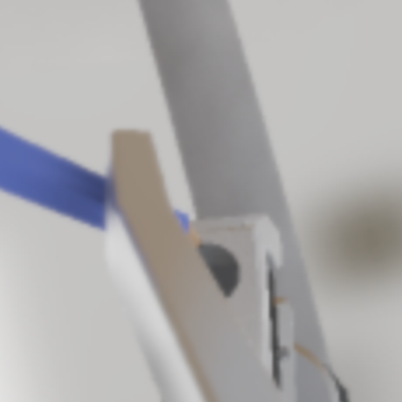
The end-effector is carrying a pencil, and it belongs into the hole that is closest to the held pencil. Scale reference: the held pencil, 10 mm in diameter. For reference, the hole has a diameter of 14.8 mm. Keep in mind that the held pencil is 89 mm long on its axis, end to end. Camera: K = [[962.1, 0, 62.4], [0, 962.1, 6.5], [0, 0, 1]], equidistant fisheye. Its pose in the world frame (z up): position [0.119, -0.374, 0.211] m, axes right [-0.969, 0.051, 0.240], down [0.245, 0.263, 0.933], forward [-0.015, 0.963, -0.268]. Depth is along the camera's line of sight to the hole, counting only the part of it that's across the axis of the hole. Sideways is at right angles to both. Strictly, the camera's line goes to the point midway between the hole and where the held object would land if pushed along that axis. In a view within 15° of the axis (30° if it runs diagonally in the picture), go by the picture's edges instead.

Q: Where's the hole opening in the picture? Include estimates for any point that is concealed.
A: (208, 274)

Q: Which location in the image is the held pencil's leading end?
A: (202, 244)

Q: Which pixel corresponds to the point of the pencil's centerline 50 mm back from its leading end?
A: (59, 184)

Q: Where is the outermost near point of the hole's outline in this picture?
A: (224, 300)

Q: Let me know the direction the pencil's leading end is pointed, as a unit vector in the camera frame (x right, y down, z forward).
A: [0.58, 0.39, 0.71]

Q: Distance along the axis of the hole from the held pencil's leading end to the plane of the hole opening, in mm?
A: Hard to tell from this far: about 17 to 40 mm. A closer look would settle it.

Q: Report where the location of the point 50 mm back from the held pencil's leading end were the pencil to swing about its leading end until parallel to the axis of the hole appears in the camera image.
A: (155, 164)

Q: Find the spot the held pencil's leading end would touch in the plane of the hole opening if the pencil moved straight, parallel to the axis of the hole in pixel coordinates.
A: (218, 272)

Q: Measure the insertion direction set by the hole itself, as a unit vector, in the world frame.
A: [-0.17, 0.94, 0.29]

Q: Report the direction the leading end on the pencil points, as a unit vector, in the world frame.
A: [-0.48, 0.82, 0.31]

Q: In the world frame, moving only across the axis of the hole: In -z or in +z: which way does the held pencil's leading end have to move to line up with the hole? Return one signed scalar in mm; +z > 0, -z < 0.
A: 0

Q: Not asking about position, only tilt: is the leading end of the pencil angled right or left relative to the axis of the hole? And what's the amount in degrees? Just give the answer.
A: Right, 18°

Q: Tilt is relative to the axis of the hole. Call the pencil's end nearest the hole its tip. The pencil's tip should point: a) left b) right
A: a
